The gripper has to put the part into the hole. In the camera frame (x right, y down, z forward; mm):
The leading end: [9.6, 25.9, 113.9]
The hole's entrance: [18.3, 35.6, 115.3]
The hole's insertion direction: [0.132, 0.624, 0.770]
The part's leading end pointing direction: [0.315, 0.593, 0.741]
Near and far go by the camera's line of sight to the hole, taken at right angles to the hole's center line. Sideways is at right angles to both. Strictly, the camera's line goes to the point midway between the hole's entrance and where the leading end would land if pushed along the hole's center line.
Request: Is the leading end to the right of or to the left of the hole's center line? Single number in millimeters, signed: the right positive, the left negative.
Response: -7.7
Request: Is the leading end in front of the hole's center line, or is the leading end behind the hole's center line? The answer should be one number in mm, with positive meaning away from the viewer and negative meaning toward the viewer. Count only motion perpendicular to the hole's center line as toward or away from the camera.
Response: 6.7
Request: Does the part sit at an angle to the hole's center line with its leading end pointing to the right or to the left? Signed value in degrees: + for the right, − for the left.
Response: 11
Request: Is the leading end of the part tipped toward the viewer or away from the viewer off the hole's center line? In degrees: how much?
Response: 0°
